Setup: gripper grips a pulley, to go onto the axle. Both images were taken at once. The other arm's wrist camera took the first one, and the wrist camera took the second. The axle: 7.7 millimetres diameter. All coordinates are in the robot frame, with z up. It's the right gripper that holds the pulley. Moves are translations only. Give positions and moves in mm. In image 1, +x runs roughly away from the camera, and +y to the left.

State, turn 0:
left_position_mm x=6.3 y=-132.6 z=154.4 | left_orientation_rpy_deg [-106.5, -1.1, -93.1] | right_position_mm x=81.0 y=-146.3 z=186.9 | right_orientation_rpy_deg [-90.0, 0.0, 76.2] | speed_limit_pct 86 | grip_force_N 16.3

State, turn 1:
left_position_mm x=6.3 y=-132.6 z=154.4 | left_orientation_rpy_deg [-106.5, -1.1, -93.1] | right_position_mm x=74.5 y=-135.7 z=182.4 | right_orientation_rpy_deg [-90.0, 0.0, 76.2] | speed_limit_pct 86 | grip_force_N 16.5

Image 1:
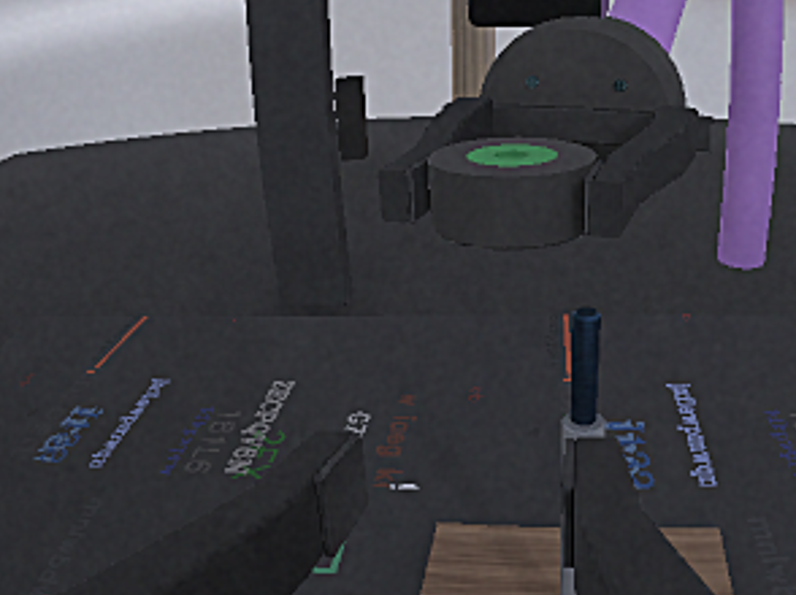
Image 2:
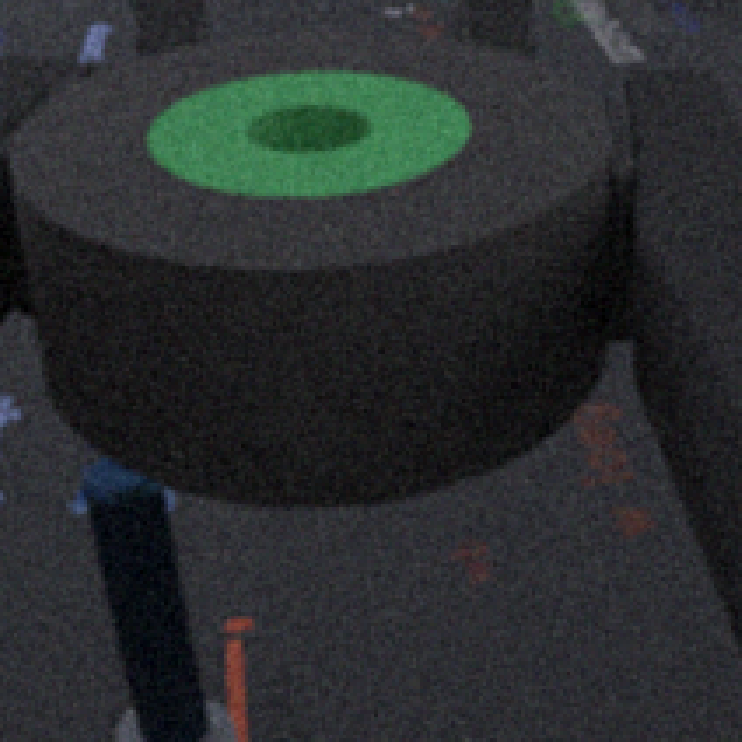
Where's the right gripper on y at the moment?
-135.7

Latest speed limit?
86%

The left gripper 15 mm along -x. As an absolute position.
x=-8.7 y=-132.6 z=154.4
